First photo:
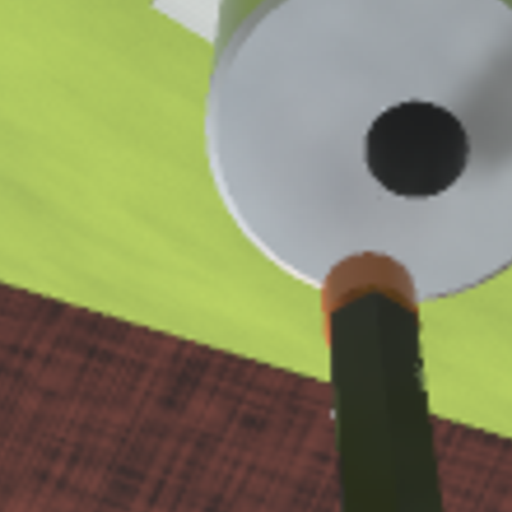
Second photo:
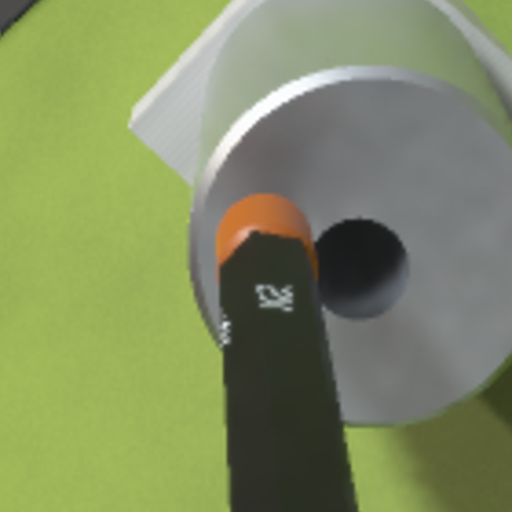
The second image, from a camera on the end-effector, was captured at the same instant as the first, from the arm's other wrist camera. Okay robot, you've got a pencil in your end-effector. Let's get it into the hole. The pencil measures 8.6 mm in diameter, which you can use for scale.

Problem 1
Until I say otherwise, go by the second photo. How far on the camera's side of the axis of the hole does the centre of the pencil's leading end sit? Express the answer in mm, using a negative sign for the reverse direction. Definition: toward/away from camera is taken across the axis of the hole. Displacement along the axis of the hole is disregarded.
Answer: +6.8
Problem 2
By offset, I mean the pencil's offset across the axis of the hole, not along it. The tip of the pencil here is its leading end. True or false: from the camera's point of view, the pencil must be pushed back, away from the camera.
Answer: True
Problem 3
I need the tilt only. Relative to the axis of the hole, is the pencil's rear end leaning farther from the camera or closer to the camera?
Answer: farther
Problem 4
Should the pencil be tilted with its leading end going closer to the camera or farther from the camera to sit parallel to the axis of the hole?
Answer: farther
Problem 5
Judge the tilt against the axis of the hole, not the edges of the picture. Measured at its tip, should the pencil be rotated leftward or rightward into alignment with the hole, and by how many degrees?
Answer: Rightward, 2°
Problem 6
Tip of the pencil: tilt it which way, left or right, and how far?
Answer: 2° to the right
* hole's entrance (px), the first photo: [416, 150]
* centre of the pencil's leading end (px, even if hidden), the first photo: [368, 290]
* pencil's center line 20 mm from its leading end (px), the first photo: [378, 393]
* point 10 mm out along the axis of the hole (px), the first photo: [419, 198]
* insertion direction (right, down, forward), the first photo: [-0.07, -0.59, 0.81]
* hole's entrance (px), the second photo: [358, 269]
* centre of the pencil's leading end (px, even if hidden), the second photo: [263, 236]
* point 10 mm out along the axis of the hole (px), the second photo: [364, 309]
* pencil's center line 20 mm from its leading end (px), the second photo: [275, 334]
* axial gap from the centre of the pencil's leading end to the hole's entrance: 8.9 mm
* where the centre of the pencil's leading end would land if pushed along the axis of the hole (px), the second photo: [263, 205]
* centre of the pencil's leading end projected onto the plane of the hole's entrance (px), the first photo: [367, 245]
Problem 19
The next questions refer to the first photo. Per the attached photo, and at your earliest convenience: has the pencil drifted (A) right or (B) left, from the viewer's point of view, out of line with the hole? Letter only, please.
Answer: B
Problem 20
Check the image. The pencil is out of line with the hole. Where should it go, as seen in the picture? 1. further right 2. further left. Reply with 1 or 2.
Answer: 1
